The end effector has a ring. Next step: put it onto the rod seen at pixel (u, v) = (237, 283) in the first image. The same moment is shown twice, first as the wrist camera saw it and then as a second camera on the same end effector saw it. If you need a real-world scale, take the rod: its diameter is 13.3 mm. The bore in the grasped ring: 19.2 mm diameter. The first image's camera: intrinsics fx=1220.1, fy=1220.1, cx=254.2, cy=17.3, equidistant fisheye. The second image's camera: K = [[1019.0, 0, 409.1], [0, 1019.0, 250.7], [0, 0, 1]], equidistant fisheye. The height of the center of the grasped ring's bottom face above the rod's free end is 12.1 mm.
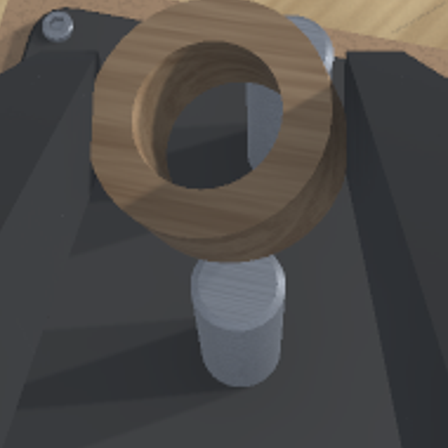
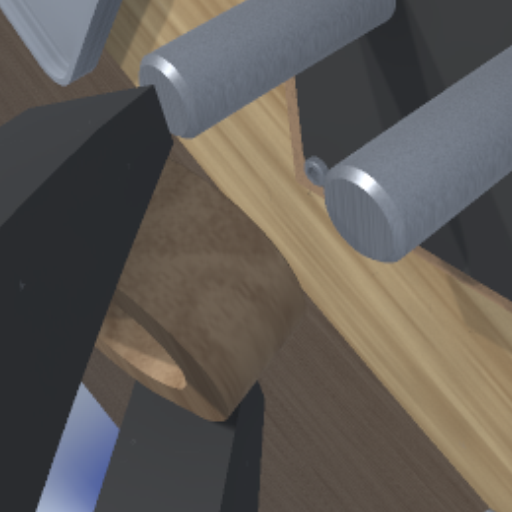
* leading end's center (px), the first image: (235, 149)
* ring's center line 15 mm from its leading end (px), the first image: (206, 114)
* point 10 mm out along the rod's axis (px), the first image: (237, 261)
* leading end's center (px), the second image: (201, 238)
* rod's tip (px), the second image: (358, 219)
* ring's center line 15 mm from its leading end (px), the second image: (123, 331)
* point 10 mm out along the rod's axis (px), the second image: (295, 266)
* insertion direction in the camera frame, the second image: [0.67, -0.53, 0.52]
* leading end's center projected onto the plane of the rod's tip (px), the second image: (274, 188)
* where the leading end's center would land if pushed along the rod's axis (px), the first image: (236, 181)

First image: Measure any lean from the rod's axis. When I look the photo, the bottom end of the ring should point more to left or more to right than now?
left

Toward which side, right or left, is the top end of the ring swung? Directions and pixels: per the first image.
left

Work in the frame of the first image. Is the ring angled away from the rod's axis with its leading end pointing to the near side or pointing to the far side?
far side

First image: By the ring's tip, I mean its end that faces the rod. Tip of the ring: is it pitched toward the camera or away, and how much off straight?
Away, 5°

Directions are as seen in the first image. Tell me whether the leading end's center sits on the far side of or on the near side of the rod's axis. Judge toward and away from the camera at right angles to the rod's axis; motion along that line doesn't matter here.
far side

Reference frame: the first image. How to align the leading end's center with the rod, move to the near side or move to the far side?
near side
